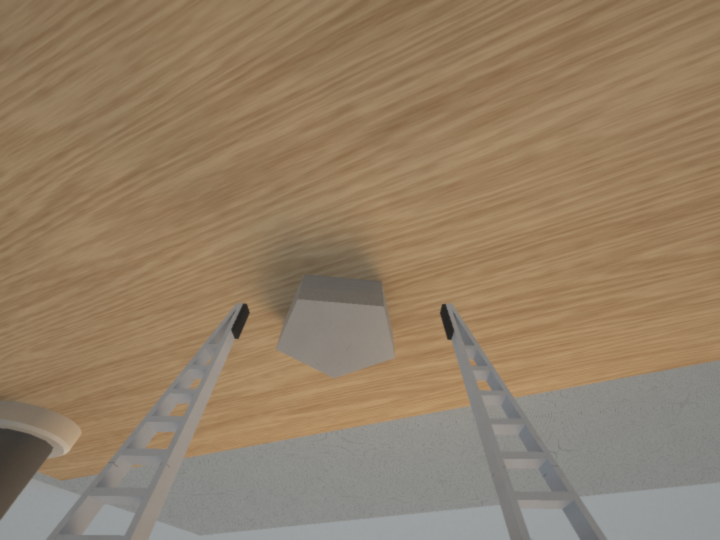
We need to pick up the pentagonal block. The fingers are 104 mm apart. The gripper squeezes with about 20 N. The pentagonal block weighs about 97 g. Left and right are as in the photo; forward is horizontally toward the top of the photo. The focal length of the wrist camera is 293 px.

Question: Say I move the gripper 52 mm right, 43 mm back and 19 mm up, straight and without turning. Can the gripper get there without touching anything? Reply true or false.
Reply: true
